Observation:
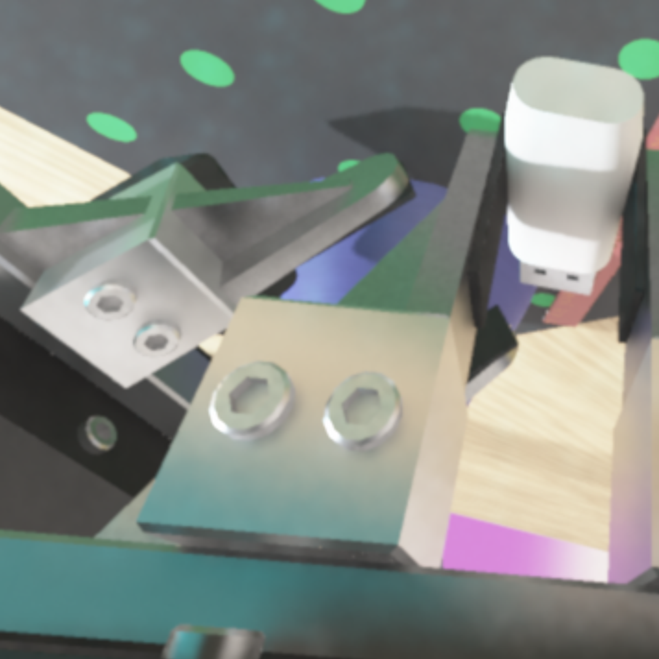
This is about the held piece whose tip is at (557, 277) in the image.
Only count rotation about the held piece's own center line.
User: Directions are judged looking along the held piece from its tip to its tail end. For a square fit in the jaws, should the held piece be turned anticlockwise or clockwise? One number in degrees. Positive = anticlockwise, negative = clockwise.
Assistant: -5
